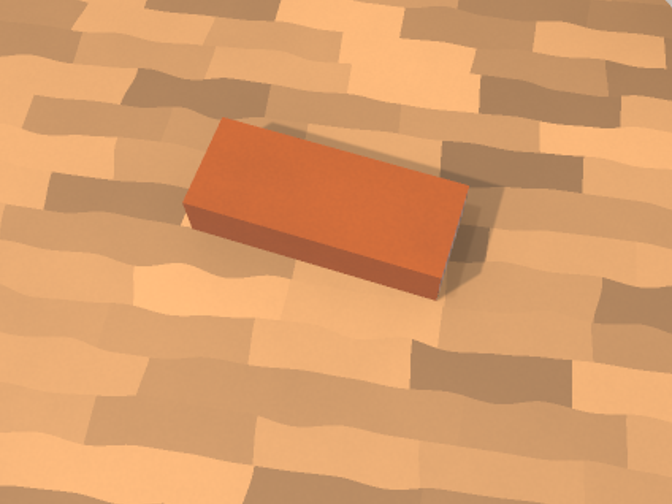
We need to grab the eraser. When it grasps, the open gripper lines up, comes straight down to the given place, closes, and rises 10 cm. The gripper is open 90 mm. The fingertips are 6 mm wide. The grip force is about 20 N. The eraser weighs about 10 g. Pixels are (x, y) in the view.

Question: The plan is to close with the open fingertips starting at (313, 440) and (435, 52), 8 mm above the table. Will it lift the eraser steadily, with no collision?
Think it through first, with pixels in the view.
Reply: Way in: clear.
The fingers overlap it by 4 mm from their tips.
Width at the pads: 20 mm
Once gripped, the pads press on it head-on.
Weight: about 10 g
Center of mass: (327, 207), 12 mm horizontally from the middle of where it's gripped
The pads can hold that.
Answer: Yes
